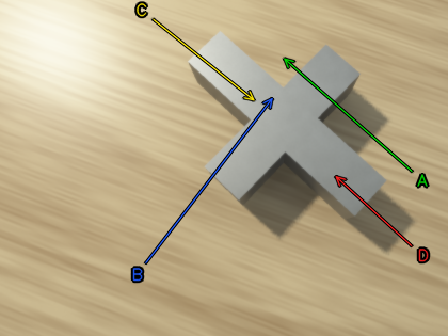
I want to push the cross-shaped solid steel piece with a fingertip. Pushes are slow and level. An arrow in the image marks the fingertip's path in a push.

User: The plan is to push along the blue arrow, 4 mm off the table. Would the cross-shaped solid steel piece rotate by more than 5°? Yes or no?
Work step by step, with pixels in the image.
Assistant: The push goes from (145, 262) to (271, 98).
In the image, it goes mostly up.
The center of mass is at (283, 126). Projected to the push's height, it's at (282, 131).
The push's line passes left of the center of mass.
Pushing up, left of the center of mass, turns it clockwise.
Answer: Yes
